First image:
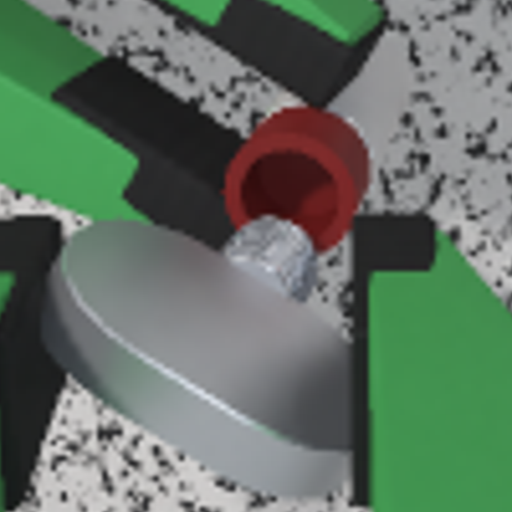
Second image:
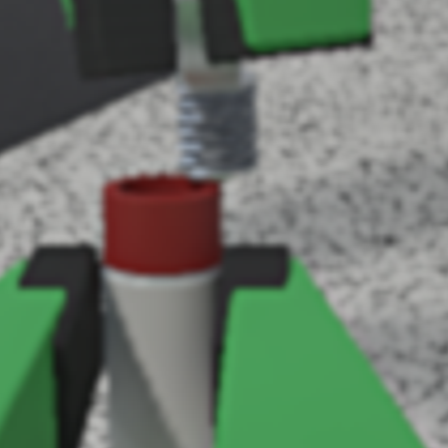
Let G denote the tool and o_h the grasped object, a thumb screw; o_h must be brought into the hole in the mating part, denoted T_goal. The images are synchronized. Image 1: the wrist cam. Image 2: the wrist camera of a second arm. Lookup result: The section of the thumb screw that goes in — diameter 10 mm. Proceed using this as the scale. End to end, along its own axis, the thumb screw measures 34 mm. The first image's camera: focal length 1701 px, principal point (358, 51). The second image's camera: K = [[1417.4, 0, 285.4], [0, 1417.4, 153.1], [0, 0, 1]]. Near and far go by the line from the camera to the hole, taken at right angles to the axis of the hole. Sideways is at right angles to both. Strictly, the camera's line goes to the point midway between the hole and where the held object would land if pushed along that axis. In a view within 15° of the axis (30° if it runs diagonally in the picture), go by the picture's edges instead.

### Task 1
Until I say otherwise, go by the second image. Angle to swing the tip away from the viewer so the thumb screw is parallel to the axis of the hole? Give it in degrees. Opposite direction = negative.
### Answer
-2
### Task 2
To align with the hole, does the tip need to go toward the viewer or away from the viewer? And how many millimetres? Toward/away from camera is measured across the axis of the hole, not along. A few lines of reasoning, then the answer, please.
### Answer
The second image: tip at (218, 169), hole at (161, 185)
The first image: tip at (273, 260), hole at (289, 197)
Let g be the gap along the axis, d the offset away from the second image's camera, and s the offset to the right in the second image
s ≈ 6.5 mm
In the second image it looks 1.8 mm out along the axis: 0.97 g + 0.24 d = 1.8
In the first image it looks 1.9 mm across the axis (right is positive): 1.0 d + 0.06 s = 1.9
Solving: g = 1.5 mm, d = 1.5 mm
Final answer: toward, 1.5 mm
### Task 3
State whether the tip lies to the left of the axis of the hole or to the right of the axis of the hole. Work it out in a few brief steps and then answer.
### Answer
Tip at (218, 169), hole at (161, 185)
Gap along the axis ≈ 1.5 mm
Pushed straight in, it lands at (218, 181)
Its miss has a component of 56.9 px to the right
Scale that way ≈ 8.77 px/mm
Offset = 56.9 / 8.77 = 6.5 mm
Final answer: right
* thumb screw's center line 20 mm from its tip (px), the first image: (219, 343)
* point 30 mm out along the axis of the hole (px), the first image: (213, 327)
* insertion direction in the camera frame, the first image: [0.18, -0.29, 0.94]
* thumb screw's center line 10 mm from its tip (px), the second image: (216, 83)
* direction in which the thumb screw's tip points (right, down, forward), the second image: [0.01, 0.97, 0.25]
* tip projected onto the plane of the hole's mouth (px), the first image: (277, 254)
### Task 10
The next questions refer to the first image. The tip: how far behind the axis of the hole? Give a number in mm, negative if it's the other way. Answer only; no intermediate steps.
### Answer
6.4
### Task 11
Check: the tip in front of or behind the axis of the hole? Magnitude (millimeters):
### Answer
behind, 6.4 mm
